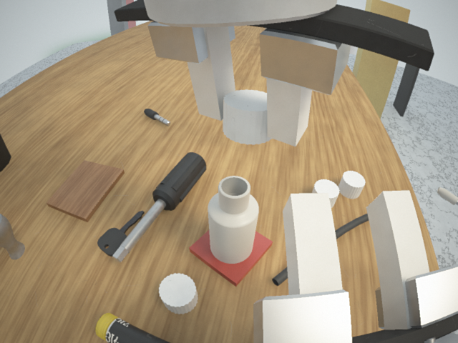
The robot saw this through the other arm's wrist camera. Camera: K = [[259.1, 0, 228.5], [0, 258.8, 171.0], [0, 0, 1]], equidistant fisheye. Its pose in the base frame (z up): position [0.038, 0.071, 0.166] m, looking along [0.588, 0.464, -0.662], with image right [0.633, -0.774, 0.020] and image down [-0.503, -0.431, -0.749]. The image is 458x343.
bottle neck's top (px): [234, 186]
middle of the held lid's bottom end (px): [248, 130]
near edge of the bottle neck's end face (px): [233, 198]
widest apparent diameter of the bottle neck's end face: 32 px
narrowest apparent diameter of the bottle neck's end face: 23 px
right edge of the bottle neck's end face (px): [250, 187]
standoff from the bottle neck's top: 37.9 mm
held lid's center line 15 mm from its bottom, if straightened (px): [250, 100]
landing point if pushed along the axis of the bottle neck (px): [243, 189]
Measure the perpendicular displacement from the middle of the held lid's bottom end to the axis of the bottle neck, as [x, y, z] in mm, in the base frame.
[-1.1, 5.6, 0.0]
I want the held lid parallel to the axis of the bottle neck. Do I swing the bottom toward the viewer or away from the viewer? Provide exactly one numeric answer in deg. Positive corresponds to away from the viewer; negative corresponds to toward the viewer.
2
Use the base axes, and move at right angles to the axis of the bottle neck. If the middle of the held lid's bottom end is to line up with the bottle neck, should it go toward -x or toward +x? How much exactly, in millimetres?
-x, 1.1 mm
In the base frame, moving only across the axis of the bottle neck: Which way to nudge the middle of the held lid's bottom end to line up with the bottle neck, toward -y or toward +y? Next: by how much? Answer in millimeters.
+y, 5.6 mm
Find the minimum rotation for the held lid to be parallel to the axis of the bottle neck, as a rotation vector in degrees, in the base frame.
[1, -2, 0]
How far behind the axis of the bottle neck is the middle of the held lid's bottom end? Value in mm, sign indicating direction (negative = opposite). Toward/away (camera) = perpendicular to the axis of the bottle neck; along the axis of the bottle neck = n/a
-2.3
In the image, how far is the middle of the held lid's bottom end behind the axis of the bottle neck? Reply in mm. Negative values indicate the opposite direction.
-2.3
